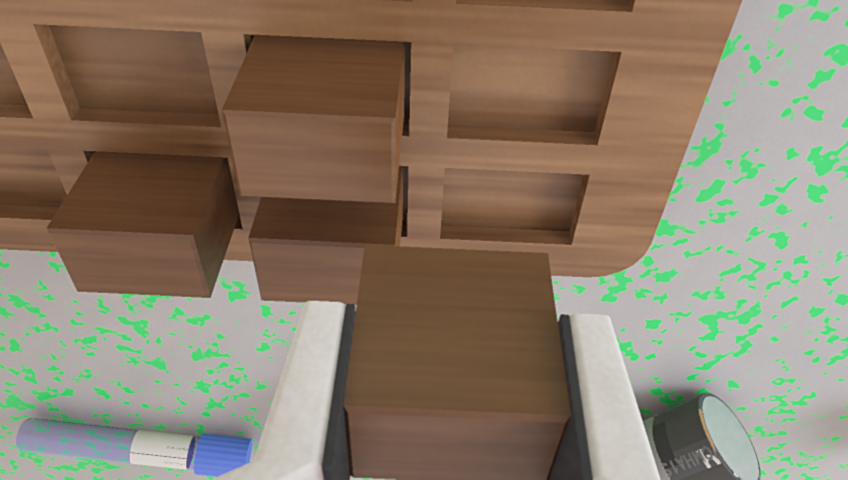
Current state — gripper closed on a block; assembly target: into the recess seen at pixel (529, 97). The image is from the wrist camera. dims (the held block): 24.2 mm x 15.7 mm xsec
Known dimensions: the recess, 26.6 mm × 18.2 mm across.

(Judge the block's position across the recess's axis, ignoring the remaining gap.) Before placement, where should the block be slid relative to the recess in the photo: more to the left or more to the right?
It should be slid more to the right.

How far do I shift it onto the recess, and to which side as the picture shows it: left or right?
13.4 mm to the right

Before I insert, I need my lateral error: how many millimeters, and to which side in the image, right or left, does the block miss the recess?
13.4 mm, left

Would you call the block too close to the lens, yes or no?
No
